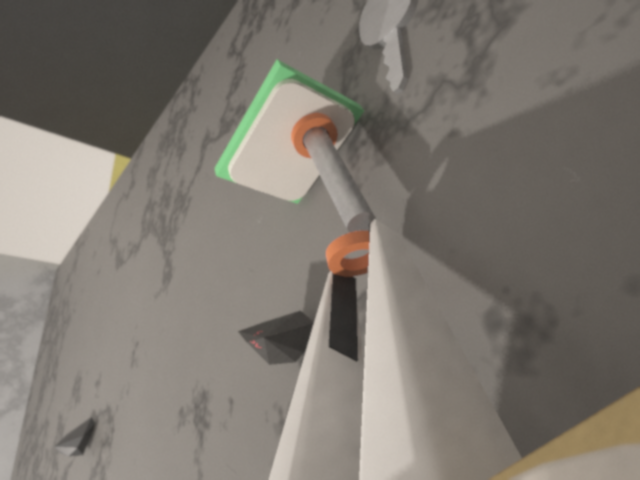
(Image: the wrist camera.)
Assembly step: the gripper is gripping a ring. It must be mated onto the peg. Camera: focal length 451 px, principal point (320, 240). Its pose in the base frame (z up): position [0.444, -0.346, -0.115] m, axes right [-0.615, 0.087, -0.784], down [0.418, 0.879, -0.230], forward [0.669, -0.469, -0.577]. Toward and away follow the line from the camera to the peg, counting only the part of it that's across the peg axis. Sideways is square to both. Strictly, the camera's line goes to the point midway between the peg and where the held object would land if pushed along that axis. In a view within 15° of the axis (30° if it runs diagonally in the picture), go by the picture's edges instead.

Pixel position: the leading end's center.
(355, 248)
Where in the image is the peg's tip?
(361, 224)
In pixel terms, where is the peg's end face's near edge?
(357, 214)
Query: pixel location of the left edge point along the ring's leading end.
(327, 257)
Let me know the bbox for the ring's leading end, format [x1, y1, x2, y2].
[325, 229, 384, 264]
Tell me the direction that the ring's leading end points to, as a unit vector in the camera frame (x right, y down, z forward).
[-0.17, -0.81, 0.57]
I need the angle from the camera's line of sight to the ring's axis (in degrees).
57
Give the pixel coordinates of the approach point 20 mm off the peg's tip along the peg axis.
(388, 273)
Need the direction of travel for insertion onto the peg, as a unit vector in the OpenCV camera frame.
[-0.29, -0.68, 0.67]
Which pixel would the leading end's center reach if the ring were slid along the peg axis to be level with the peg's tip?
(344, 226)
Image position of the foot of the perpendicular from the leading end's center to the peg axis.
(372, 244)
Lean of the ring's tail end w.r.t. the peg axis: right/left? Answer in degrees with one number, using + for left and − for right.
+10
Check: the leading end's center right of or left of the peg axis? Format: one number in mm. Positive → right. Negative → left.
-4.8
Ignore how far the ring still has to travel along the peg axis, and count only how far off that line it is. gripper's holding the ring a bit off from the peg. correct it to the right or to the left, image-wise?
to the right
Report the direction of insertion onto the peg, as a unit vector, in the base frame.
[0.34, -0.94, 0.00]
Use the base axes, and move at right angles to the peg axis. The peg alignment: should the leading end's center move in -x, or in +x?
-x
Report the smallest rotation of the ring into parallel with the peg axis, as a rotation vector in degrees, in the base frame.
[0, 0, 11]
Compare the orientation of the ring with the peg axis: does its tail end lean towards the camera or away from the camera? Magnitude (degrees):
6 deg away
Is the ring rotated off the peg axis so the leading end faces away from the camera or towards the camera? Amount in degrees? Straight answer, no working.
6 deg towards
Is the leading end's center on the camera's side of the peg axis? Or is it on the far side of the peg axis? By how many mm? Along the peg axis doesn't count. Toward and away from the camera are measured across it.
2.3 mm to the camera's side
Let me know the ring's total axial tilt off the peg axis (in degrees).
11
